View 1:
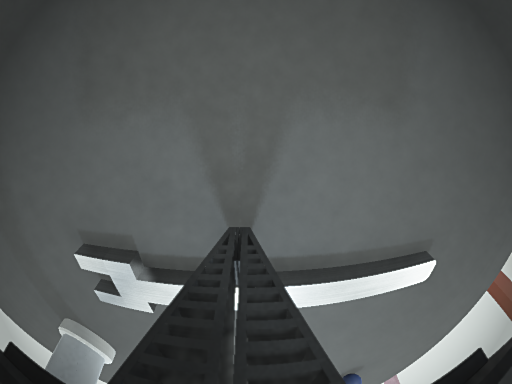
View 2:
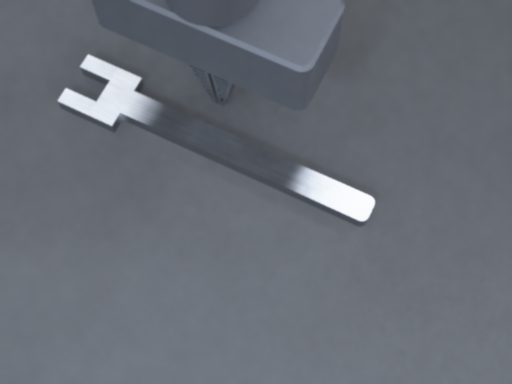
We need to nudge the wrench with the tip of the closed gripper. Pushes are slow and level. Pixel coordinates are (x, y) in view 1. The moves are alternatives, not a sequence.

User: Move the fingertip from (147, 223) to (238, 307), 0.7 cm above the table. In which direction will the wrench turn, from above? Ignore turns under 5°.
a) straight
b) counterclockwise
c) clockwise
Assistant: b

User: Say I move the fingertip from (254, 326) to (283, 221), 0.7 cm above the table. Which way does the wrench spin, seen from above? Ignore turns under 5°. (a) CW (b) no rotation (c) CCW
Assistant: c

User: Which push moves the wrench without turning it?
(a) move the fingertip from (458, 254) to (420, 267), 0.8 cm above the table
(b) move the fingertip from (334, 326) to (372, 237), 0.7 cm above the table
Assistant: (a)
